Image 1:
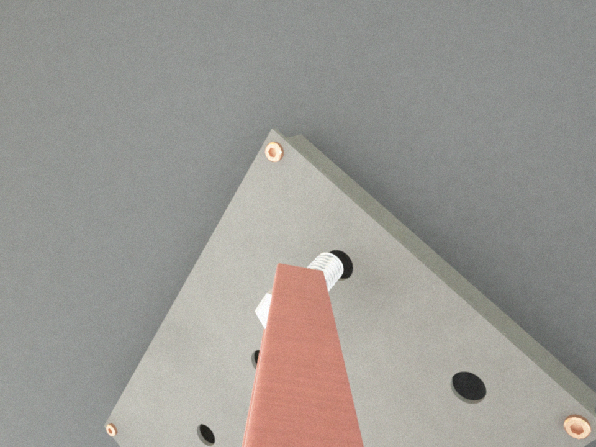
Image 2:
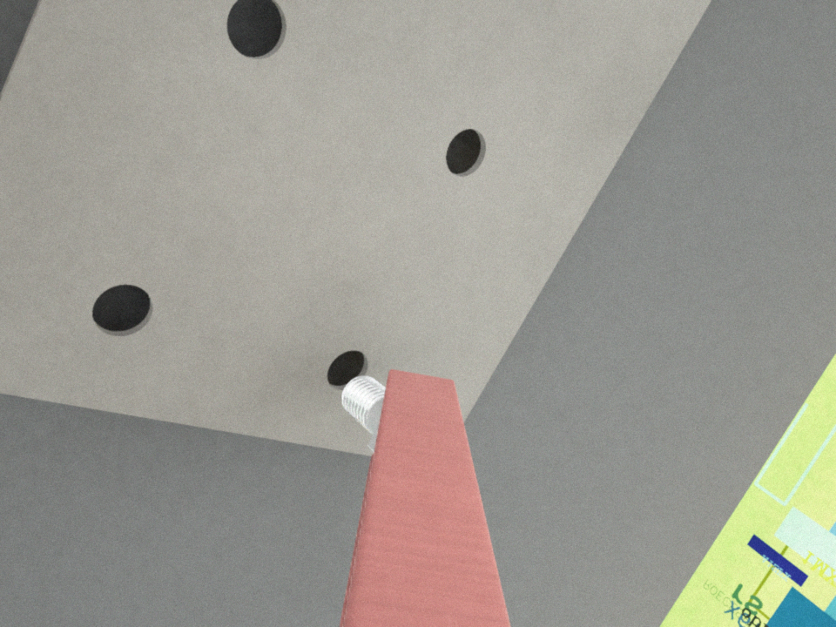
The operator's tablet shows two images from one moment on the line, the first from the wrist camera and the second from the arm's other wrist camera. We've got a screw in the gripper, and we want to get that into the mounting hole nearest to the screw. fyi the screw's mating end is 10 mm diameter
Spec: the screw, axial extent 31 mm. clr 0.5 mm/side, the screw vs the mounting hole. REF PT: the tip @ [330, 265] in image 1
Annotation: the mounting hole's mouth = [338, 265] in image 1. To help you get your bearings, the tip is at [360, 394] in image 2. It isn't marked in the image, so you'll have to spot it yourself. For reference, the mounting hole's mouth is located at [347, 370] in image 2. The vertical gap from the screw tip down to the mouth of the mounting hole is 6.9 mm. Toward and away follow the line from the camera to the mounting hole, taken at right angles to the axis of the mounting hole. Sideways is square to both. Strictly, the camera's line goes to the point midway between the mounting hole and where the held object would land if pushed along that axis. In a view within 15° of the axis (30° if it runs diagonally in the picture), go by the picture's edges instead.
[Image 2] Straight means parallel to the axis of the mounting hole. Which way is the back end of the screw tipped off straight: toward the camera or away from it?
The back end is tipped toward the camera.

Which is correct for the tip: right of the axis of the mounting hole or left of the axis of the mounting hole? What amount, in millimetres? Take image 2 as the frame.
2 mm left

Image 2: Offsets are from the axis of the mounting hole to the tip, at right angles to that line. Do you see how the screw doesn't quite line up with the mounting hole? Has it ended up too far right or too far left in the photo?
It's ended up too far left.

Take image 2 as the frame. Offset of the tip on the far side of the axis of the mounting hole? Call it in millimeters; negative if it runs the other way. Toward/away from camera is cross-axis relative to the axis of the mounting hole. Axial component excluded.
2

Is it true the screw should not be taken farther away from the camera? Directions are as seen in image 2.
Yes
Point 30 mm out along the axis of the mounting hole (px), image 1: [290, 298]
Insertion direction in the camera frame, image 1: [0.52, -0.25, 0.81]
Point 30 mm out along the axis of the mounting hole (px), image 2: [413, 441]
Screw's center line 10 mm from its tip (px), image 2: [379, 410]
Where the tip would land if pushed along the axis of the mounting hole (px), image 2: [346, 379]
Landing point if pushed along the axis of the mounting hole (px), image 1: [340, 258]
